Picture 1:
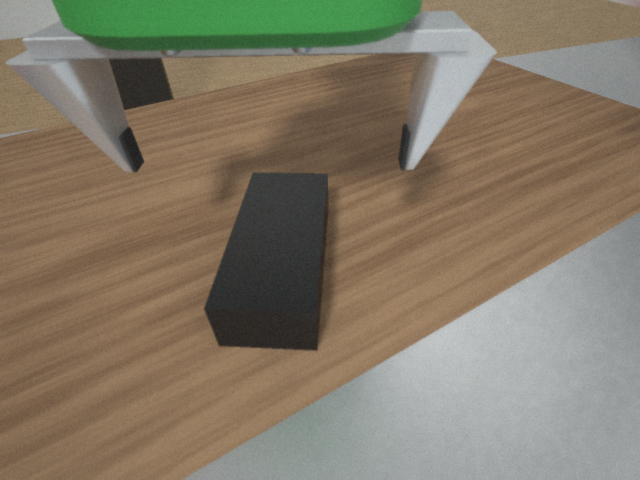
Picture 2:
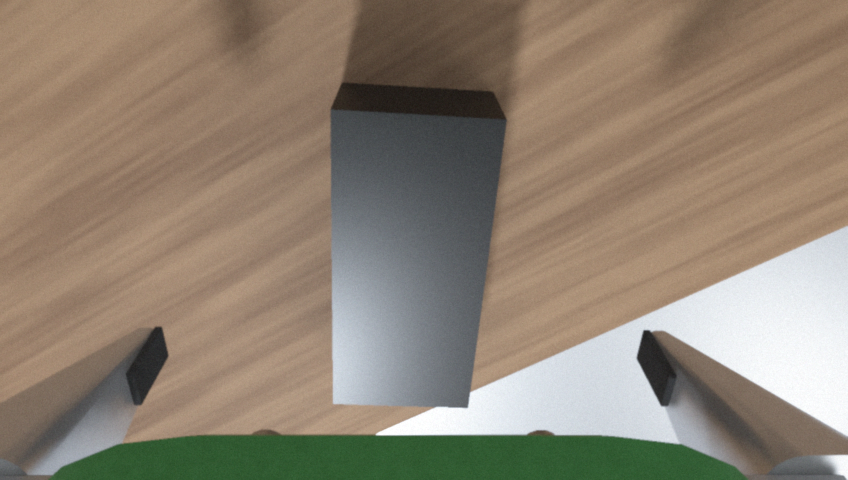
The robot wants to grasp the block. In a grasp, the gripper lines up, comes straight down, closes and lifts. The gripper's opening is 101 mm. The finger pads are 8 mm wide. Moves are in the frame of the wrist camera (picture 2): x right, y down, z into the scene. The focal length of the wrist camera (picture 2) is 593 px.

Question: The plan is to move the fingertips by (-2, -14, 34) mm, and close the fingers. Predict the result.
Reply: It's held firmly, and lifts cleanly.

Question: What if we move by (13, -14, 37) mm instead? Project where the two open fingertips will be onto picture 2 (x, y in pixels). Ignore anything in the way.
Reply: (271, 266) and (636, 269)

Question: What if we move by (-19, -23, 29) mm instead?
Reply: (143, 232) and (529, 237)
